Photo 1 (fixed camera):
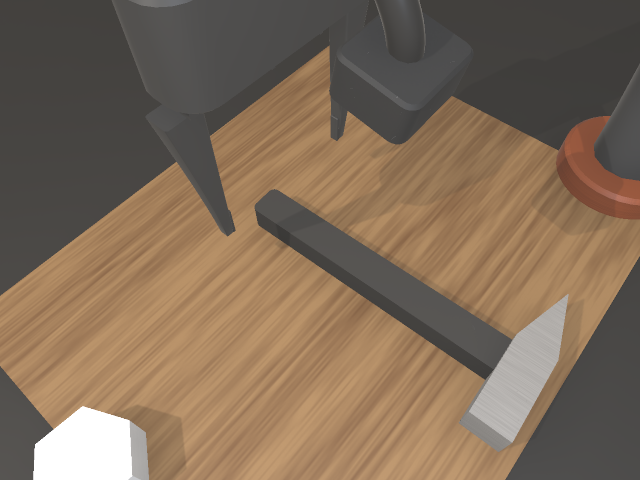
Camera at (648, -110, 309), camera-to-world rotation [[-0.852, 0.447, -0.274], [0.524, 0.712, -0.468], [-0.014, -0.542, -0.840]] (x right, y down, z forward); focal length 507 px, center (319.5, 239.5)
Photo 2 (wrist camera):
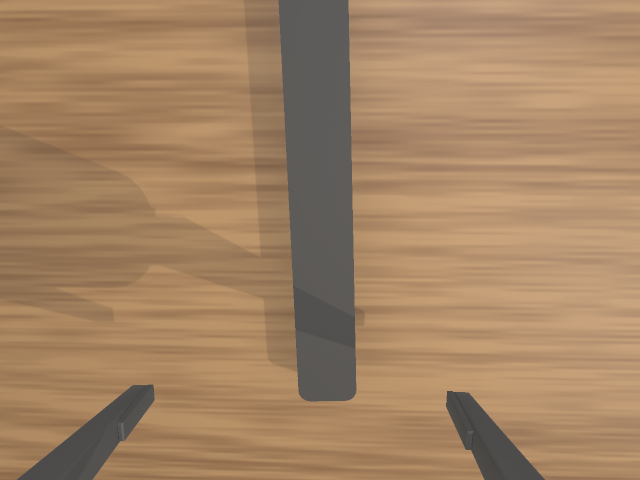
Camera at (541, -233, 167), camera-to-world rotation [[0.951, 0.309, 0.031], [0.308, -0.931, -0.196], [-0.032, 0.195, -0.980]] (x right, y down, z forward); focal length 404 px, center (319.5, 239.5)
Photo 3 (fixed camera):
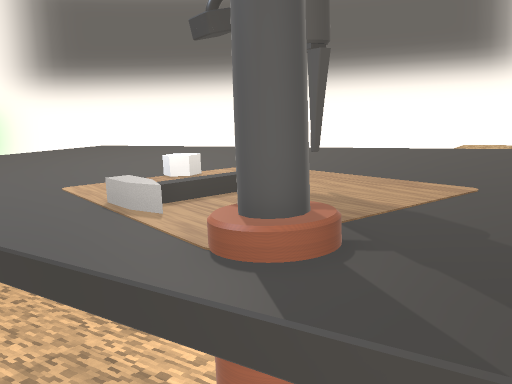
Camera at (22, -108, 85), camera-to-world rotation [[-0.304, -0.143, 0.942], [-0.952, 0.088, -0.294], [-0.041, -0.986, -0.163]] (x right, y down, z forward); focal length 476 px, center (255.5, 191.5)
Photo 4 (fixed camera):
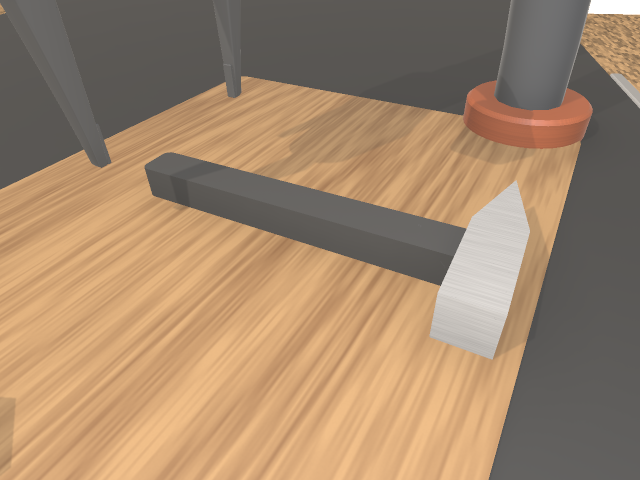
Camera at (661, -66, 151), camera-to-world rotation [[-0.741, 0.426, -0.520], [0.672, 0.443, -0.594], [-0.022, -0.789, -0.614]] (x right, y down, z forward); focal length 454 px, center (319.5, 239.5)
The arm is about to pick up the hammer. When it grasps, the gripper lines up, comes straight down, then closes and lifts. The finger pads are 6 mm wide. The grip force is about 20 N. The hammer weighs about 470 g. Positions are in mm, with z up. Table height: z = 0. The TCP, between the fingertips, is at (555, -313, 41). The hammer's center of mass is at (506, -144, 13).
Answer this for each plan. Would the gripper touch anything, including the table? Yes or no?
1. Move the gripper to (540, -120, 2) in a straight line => Yes
